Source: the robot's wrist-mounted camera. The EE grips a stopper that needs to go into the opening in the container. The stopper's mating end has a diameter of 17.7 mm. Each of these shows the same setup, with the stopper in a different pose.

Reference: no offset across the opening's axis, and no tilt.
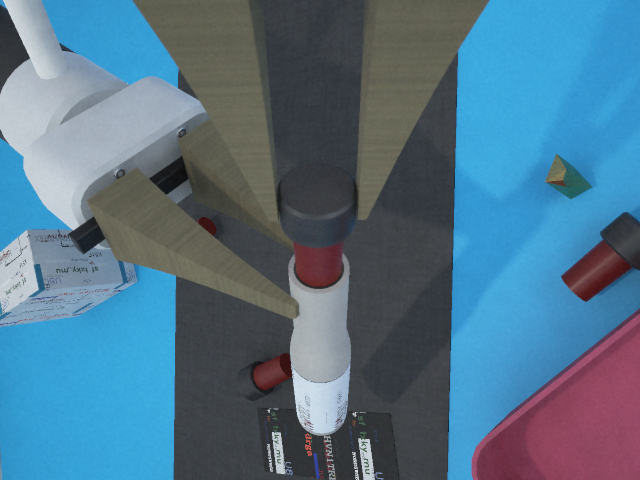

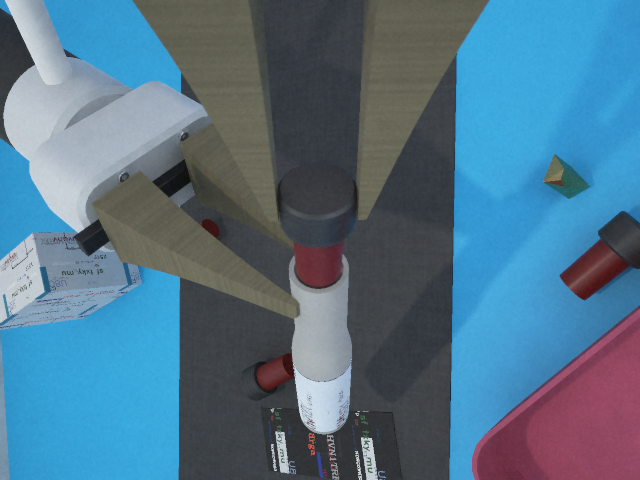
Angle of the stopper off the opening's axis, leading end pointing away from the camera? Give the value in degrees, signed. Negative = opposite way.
0

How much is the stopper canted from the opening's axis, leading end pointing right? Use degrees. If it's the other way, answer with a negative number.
-1
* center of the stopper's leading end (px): (318, 267)
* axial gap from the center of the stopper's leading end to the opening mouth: 0.31 cm

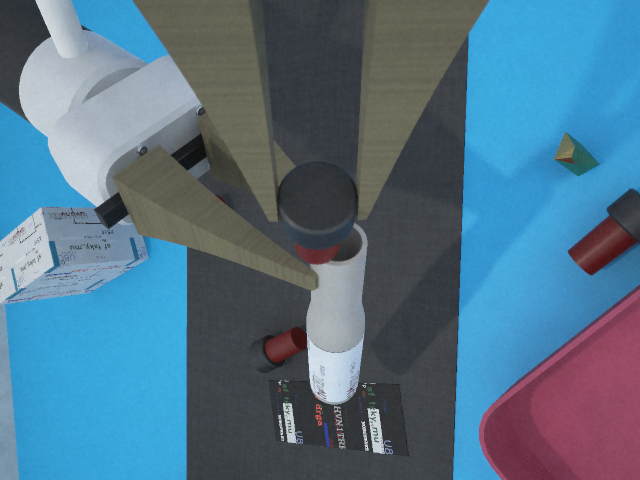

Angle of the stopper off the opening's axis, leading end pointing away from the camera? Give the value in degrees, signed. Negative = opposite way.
+16

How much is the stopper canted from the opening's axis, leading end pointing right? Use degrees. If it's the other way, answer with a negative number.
-1
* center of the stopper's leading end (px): (317, 243)
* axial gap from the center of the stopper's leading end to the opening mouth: 0.25 cm

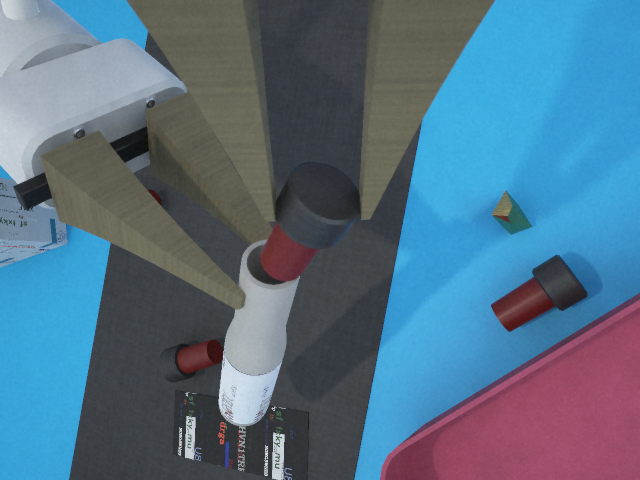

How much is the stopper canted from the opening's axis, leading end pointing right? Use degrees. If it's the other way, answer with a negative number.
-12
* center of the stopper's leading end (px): (282, 261)
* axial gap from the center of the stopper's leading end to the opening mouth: 0.38 cm

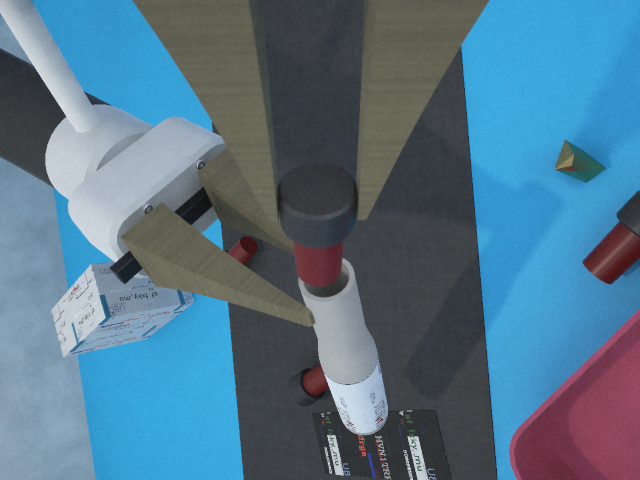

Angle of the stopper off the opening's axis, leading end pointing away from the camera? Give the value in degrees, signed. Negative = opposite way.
+3

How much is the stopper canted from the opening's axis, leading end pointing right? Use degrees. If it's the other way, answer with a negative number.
-9
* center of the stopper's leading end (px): (318, 267)
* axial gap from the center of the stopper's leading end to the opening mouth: 1.47 cm

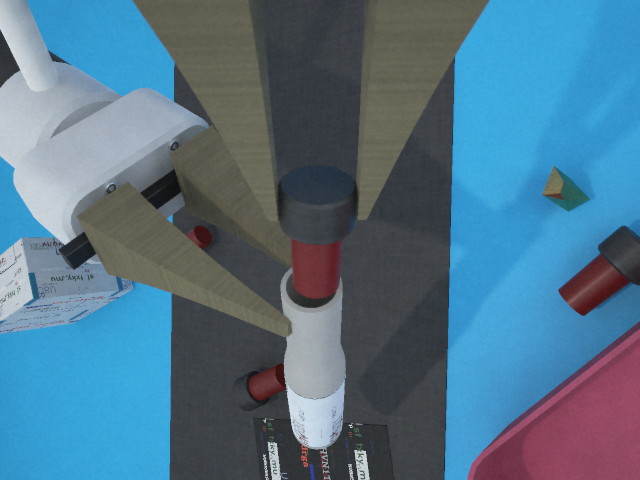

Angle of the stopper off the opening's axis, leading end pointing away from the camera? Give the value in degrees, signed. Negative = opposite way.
-12

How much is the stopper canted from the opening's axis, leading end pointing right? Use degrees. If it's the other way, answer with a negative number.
-2
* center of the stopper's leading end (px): (316, 281)
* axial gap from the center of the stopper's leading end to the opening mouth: 0.25 cm

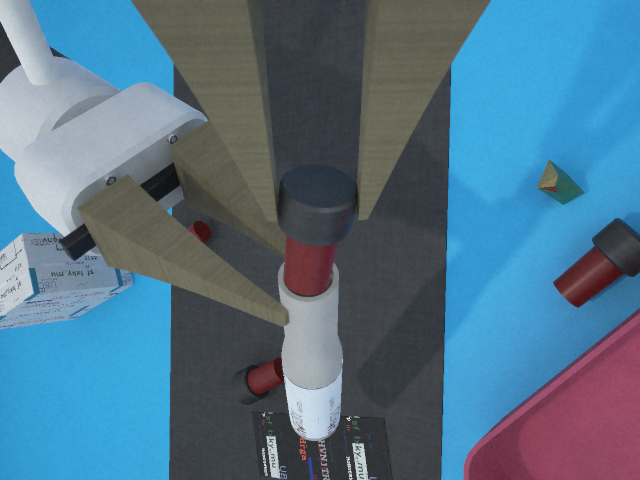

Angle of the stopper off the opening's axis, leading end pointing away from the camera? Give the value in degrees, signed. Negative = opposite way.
-9

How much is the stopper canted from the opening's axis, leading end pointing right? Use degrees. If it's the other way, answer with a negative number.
-8
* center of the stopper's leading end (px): (306, 278)
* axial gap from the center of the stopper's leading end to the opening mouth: 0.24 cm

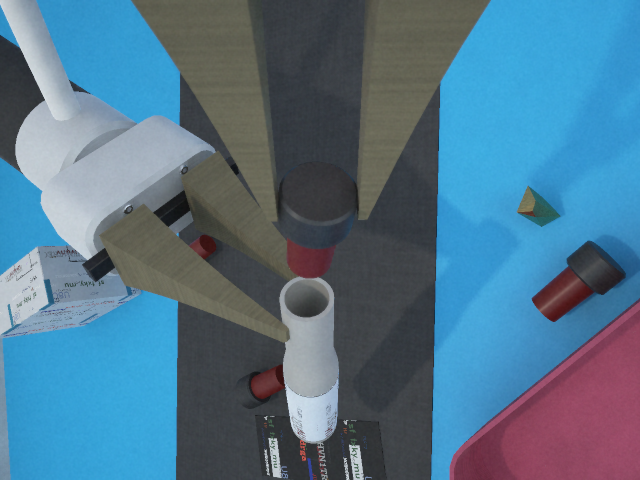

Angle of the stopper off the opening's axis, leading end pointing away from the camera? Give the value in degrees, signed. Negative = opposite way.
+7

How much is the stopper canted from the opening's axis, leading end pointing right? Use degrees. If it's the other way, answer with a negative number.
-6
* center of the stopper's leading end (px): (309, 258)
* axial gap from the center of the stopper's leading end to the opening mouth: 2.75 cm
